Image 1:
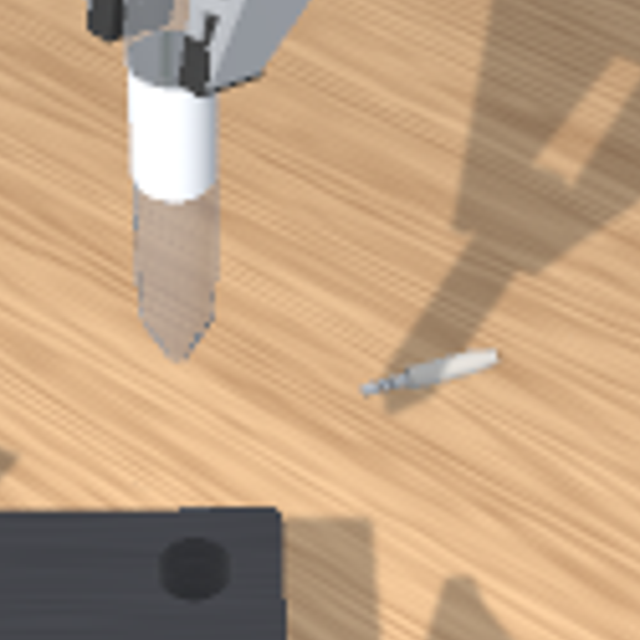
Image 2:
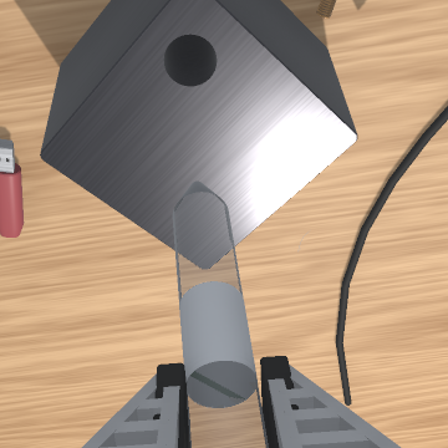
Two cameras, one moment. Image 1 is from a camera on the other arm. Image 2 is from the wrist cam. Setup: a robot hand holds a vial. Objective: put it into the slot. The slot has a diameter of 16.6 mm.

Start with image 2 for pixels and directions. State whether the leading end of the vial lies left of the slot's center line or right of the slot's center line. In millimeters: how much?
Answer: Right, 0.2 mm

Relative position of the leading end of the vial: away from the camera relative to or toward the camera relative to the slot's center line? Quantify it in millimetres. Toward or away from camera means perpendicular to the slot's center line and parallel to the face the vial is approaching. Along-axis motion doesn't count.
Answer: Away, 1.7 mm

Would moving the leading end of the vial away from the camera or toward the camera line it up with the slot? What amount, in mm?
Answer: Toward, 1.7 mm

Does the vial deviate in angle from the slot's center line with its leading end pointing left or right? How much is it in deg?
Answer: Left, 2.4°

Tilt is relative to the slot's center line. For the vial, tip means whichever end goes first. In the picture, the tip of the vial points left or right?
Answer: left
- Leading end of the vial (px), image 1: [177, 356]
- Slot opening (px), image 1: [194, 568]
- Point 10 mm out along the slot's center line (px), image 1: [193, 540]
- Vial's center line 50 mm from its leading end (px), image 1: [174, 143]
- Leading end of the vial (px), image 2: [197, 186]
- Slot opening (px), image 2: [190, 61]
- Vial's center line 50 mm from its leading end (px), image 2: [214, 325]
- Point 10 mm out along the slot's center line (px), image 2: [191, 75]
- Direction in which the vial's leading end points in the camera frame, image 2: [-0.09, -0.72, 0.69]
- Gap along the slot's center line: 67.2 mm
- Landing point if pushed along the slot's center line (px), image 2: [191, 66]
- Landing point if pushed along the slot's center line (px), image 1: [189, 574]

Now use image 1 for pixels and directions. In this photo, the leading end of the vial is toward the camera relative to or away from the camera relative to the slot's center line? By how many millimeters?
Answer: Toward, 1.3 mm

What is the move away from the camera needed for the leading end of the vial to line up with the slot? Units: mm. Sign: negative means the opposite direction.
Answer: 1.3
